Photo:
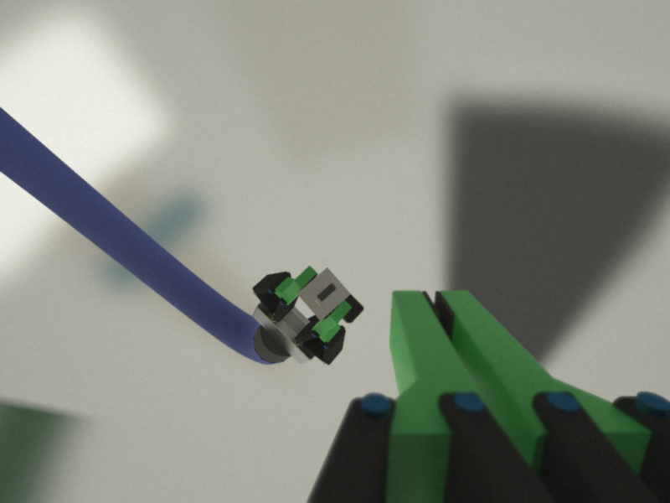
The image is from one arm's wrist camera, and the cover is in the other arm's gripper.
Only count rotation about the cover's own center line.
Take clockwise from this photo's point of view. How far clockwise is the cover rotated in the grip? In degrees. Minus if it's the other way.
4

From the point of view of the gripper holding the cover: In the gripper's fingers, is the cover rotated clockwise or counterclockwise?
counterclockwise
